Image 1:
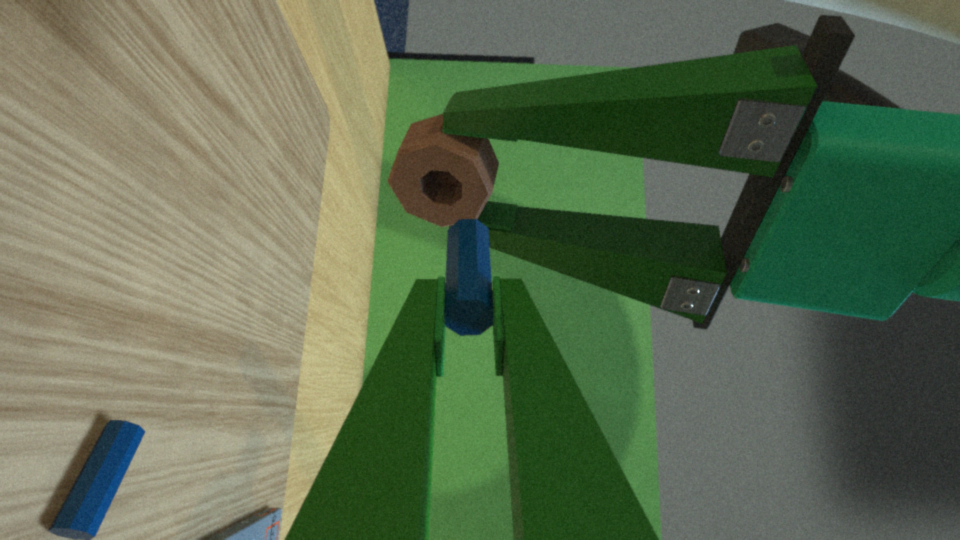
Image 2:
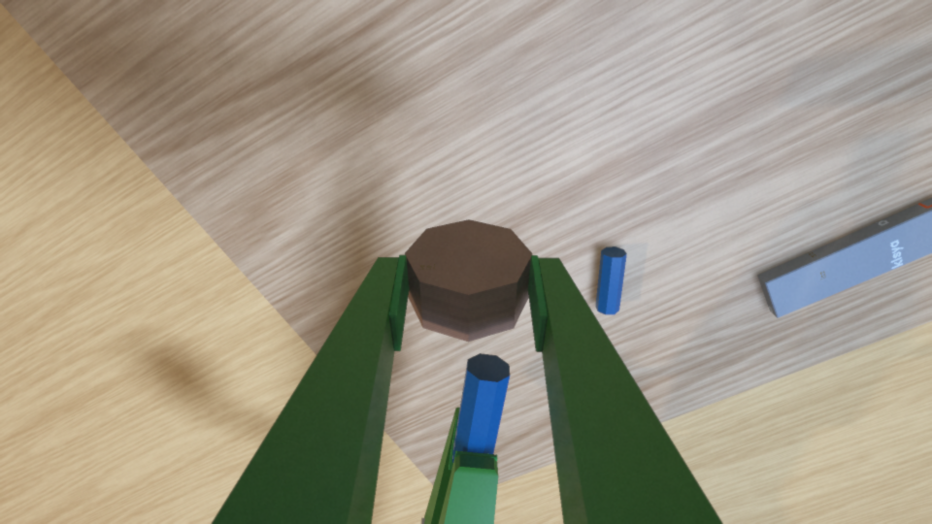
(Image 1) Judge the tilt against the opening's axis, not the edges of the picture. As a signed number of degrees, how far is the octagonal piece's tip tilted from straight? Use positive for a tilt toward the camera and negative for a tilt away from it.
-10°
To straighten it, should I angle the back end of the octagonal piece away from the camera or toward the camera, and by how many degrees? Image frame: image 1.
Away from the camera, 10 degrees
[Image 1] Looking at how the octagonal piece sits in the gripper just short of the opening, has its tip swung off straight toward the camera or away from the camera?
Its tip has swung 10° away from the camera.
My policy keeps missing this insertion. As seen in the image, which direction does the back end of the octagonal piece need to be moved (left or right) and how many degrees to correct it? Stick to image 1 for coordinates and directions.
Left, 8 degrees
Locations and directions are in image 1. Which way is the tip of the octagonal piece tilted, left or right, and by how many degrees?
Left, 8 degrees
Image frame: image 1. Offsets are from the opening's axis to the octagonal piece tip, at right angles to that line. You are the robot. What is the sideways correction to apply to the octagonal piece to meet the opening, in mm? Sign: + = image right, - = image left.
-13.5 mm
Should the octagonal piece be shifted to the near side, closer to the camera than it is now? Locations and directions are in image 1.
Yes
